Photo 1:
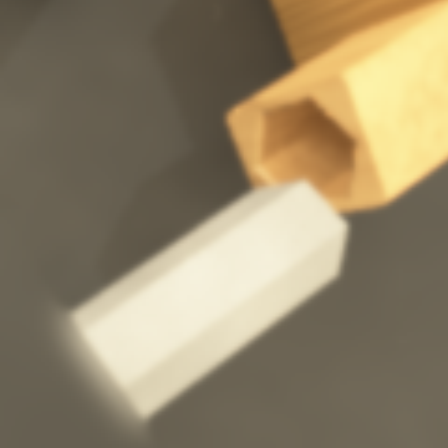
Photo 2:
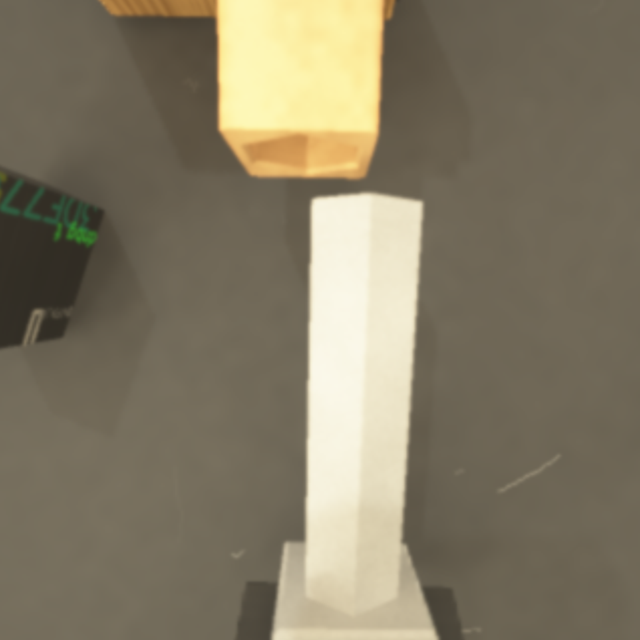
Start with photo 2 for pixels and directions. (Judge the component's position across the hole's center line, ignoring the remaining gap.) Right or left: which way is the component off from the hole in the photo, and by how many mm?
Right, 11 mm
